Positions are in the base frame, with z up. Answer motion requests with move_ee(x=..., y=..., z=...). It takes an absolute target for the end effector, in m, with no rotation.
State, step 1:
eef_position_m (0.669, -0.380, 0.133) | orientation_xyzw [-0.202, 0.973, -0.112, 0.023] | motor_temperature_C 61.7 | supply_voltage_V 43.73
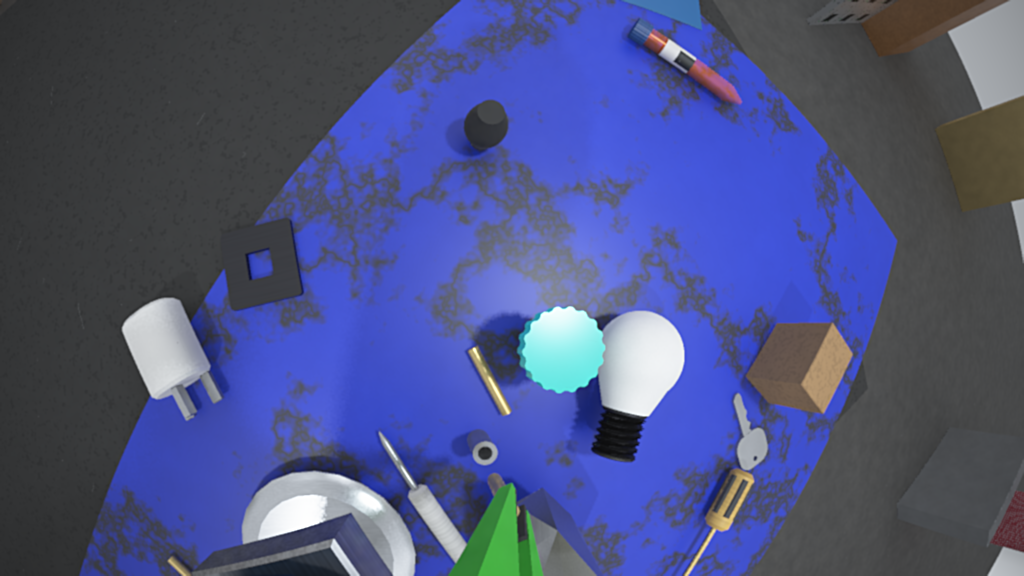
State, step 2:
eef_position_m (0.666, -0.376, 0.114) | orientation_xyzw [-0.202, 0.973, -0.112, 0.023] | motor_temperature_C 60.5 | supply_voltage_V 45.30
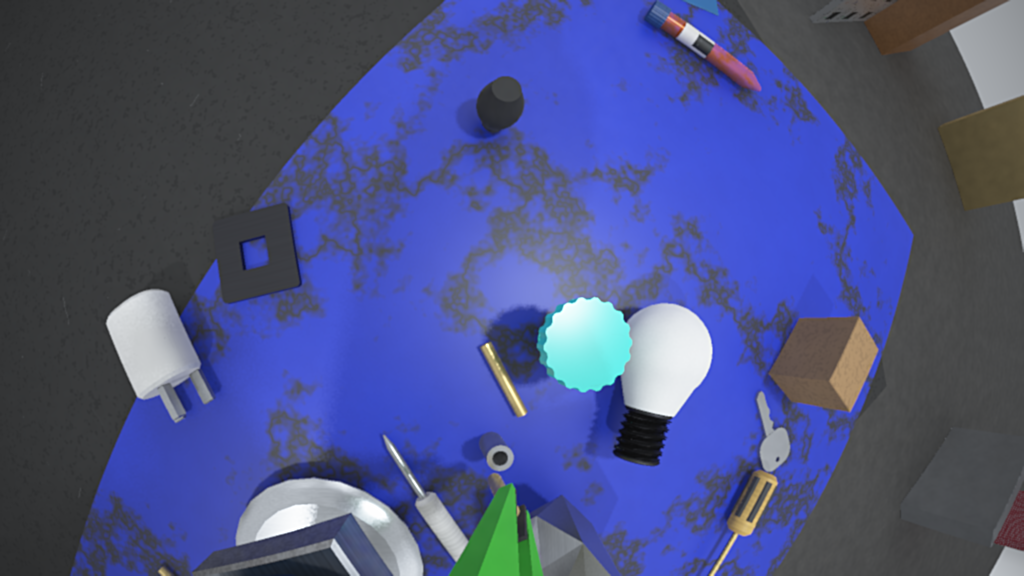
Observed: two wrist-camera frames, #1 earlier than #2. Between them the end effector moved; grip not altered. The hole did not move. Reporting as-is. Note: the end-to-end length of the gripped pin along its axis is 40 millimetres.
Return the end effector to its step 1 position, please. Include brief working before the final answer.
Now at (0.666, -0.376, 0.114)
Move by (0.003, -0.004, 0.019)
x: 0.666 + 0.003 = 0.669
y: -0.376 - 0.004 = -0.380
z: 0.114 + 0.019 = 0.133
Answer: move_ee(x=0.669, y=-0.380, z=0.133)
